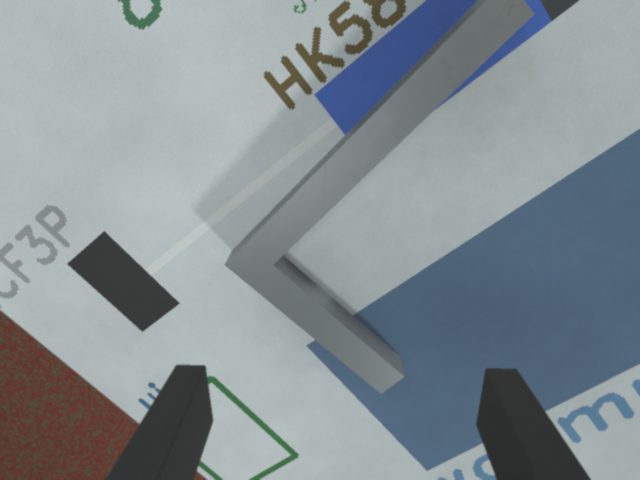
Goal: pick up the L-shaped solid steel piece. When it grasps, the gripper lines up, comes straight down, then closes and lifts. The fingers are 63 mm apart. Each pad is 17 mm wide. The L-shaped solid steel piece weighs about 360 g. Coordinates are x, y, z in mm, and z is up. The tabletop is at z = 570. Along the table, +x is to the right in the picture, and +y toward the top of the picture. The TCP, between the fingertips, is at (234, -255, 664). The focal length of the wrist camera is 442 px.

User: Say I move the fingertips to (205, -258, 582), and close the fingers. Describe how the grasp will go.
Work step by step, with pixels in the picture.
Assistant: Open fingertips: (194, 255) and (347, 255)
Their height above the table: 12 mm
Way in: clear.
The fingers overlap it by 3 mm from their tips.
Width at the pads: 30 mm
Once gripped, the pads press on it about 20° from head-on.
Weight: about 360 g
Center of mass: (348, 220), 38 mm horizontally from the middle of where it's gripped
The pads can hold that.
Answer: It's held firmly, and lifts cleanly.

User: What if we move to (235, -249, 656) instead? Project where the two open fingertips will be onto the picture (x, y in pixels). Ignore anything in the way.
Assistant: (221, 350) and (478, 352)
